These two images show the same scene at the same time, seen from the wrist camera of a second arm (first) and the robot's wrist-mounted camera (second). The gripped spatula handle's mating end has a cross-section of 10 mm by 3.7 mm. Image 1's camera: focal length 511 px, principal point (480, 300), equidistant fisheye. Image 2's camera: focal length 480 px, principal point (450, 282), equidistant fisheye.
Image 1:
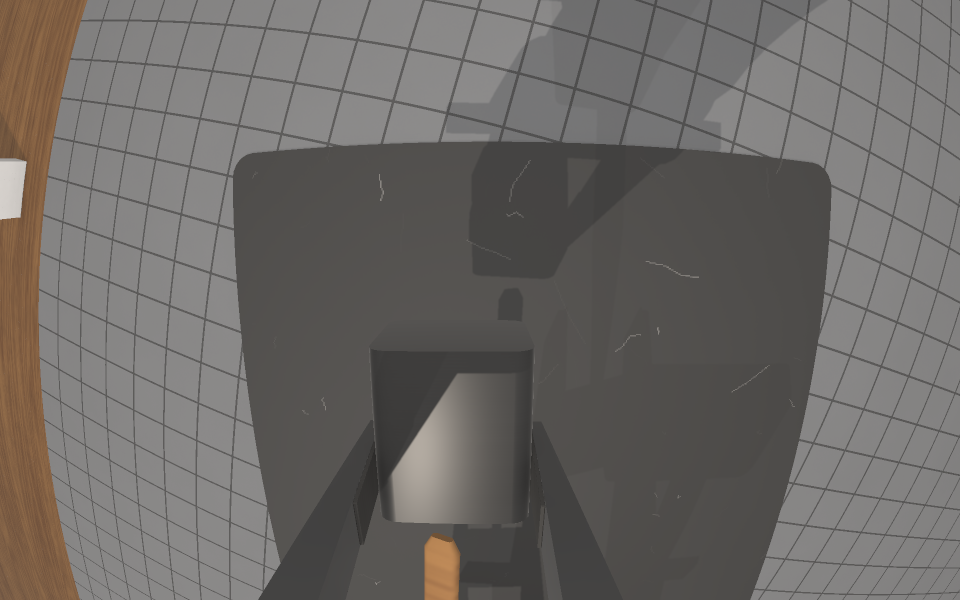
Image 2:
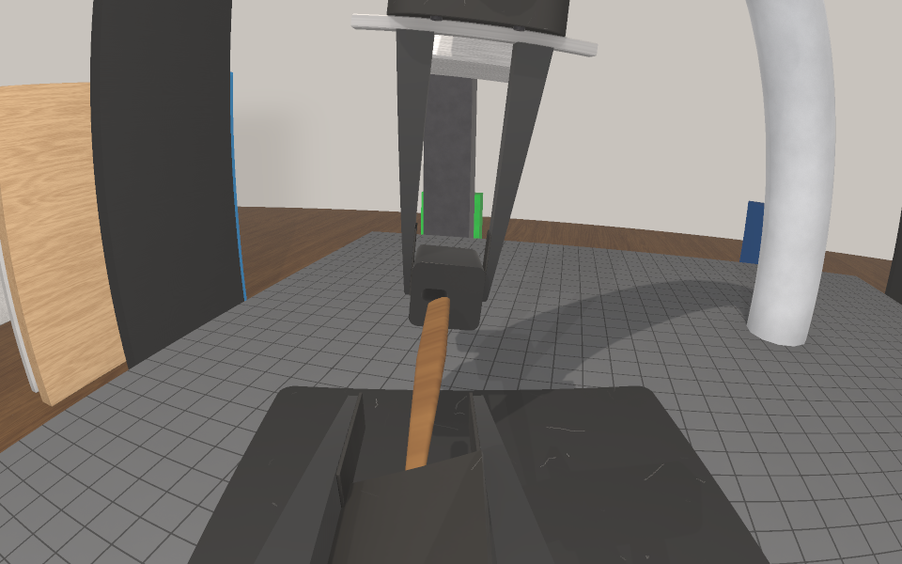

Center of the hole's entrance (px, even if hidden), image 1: (433, 489)
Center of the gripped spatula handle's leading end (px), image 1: (442, 537)
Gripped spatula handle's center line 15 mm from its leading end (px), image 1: (441, 581)
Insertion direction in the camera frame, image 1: [0.00, -0.99, -0.15]
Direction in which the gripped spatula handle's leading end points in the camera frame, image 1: [0.05, -0.99, -0.15]
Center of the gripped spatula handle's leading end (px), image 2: (439, 300)
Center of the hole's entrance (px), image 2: (434, 295)
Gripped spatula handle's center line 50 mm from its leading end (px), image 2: (432, 346)
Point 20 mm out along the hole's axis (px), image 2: (434, 309)
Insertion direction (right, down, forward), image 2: [-0.03, -0.28, 0.96]
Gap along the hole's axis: 13.2 mm
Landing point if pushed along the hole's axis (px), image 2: (439, 291)
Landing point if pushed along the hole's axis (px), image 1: (440, 493)
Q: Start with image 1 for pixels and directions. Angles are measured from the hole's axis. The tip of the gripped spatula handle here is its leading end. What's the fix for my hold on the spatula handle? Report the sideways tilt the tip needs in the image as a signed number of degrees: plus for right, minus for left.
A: -3°
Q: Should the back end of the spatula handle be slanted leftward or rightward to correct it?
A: It should be slanted rightward.
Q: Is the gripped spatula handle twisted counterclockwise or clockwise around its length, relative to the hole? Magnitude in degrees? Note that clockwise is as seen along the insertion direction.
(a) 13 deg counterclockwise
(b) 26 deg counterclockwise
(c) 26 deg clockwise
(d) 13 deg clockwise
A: b
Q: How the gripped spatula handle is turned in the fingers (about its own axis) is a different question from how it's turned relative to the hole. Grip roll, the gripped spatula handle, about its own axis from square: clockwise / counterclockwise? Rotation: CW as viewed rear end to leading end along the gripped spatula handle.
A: Counterclockwise
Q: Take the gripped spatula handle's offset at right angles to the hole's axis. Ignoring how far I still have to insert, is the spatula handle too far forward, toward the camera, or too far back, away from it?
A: It's too far forward.
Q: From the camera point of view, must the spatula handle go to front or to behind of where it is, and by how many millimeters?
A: To behind, 2.2 mm
